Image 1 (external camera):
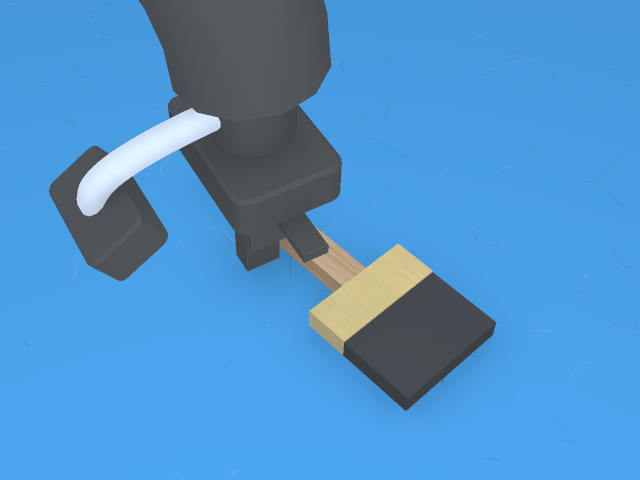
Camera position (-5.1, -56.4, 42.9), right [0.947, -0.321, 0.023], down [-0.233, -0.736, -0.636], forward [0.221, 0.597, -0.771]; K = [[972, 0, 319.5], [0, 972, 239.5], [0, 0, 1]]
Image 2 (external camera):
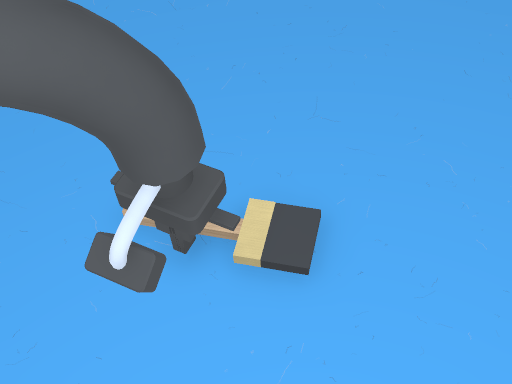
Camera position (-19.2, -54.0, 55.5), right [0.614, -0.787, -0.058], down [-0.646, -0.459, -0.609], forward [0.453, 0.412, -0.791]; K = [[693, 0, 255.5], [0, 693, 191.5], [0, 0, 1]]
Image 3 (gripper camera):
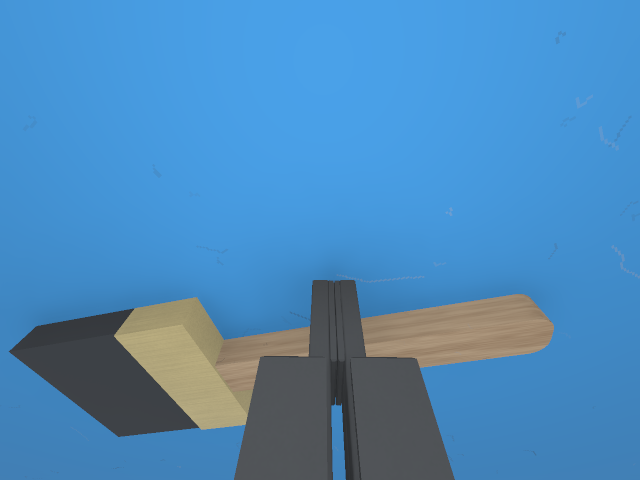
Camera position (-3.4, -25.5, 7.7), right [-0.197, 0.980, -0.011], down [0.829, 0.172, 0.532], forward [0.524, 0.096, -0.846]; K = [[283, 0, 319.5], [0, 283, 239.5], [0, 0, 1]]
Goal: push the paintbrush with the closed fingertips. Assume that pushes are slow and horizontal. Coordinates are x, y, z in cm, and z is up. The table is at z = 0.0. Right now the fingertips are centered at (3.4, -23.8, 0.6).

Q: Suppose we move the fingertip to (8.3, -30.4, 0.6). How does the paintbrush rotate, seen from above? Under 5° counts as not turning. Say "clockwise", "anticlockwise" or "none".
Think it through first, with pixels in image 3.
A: The push goes from (333, 302) to (148, 362).
In image 3, it goes mostly left.
The center of mass is at (223, 367).
The push's line passes above the center of mass.
Pushing left, above the center of mass, turns it counterclockwise.
Answer: anticlockwise
